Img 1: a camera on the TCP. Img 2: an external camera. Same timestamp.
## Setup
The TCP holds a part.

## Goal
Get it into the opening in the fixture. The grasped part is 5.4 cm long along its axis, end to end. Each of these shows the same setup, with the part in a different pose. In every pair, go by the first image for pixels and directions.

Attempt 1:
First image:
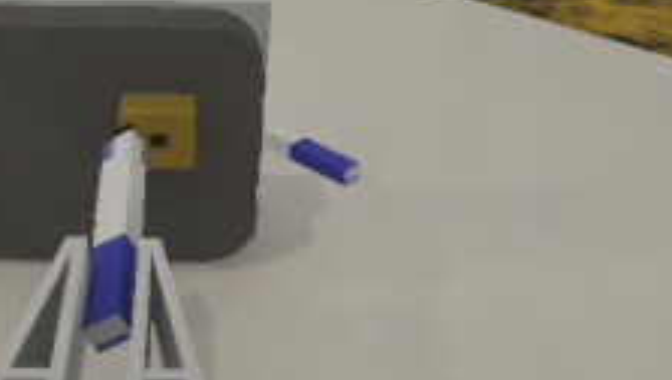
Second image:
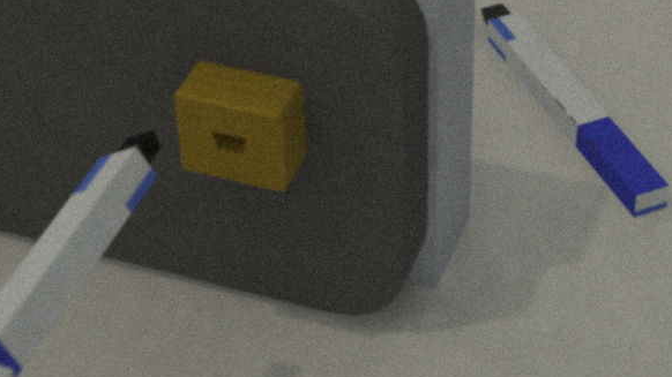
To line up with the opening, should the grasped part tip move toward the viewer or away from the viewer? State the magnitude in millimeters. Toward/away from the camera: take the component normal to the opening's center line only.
away, 7.1 mm

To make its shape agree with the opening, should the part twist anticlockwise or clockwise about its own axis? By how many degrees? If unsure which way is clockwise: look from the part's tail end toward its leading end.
clockwise, 31°

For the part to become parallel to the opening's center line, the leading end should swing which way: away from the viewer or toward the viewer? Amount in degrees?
0°

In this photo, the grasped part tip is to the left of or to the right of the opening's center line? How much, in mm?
left, 5.7 mm

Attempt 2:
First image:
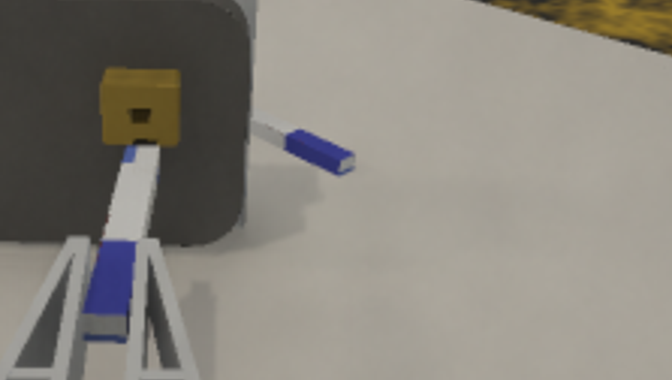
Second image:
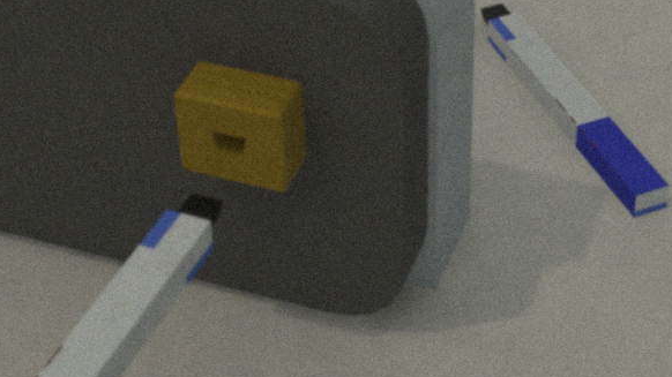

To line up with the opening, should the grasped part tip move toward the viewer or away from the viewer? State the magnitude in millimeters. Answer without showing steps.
toward, 0.6 mm

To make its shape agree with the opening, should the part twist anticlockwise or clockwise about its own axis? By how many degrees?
0°

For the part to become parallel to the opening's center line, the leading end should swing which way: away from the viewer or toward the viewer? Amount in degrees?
toward, 2°

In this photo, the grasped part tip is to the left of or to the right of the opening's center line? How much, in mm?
right, 1.9 mm

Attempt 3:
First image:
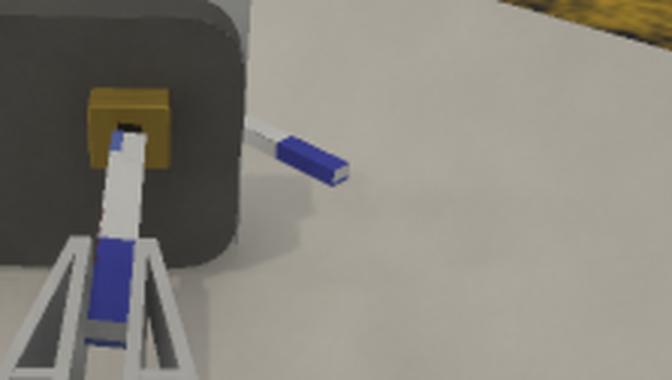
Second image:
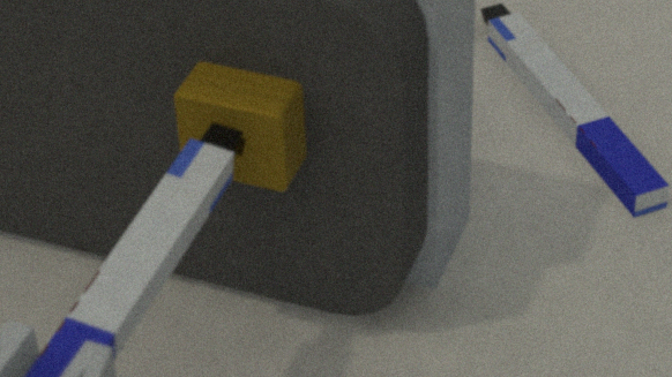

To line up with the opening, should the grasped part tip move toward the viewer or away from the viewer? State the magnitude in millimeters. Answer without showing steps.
away, 1.8 mm

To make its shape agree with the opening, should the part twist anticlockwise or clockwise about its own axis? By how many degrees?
anticlockwise, 7°

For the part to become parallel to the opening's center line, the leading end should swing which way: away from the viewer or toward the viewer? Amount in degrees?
away, 1°

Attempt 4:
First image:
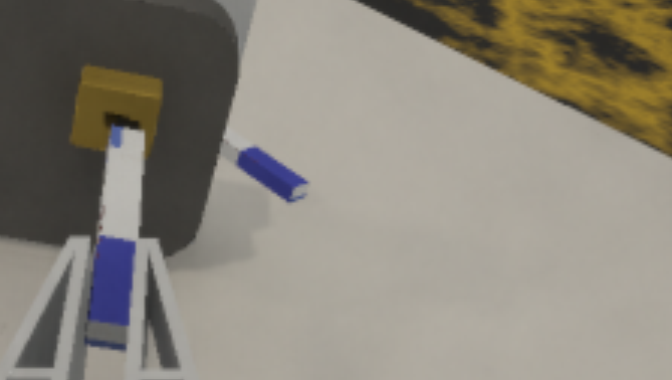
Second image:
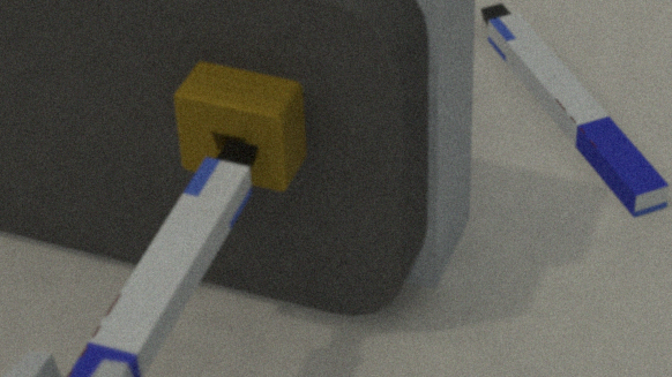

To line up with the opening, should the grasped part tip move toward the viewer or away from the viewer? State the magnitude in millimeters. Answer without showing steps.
toward, 0.2 mm

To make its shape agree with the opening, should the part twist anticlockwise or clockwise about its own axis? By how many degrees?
anticlockwise, 1°

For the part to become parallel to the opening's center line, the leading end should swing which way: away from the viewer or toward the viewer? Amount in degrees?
away, 2°

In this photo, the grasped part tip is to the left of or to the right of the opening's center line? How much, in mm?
right, 2.1 mm

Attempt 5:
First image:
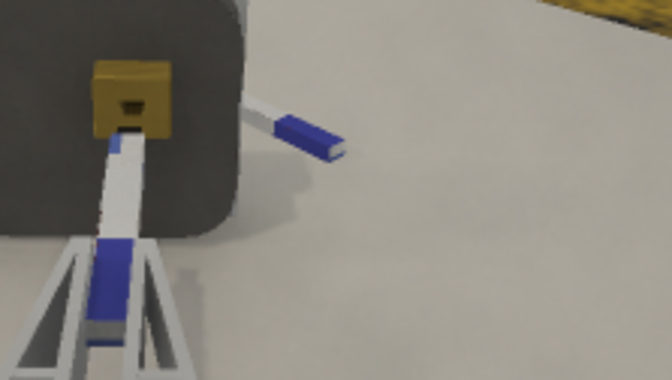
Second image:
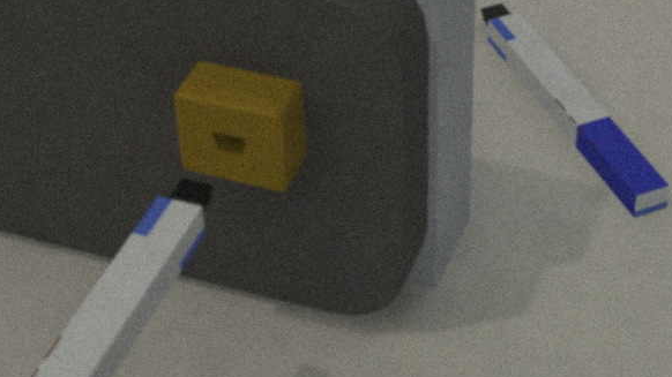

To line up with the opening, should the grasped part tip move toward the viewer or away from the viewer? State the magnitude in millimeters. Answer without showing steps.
0.0 mm

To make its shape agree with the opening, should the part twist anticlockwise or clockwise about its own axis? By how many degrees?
0°

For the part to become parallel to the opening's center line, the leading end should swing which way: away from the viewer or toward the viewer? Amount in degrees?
0°

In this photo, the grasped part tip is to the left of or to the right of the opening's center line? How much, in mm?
0.0 mm

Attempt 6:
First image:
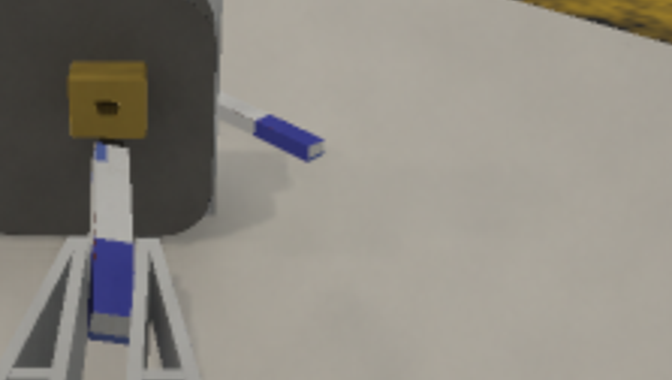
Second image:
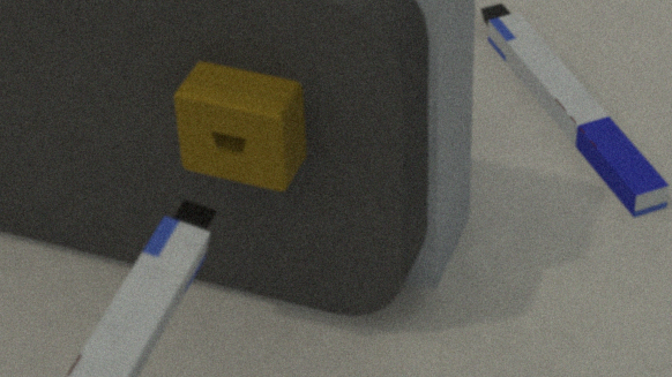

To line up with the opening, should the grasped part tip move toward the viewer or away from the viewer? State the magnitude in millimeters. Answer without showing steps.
toward, 1.0 mm

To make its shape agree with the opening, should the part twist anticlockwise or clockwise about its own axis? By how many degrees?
anticlockwise, 12°

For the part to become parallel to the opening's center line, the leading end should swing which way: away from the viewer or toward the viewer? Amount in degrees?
toward, 4°

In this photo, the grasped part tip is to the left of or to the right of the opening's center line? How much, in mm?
right, 1.3 mm
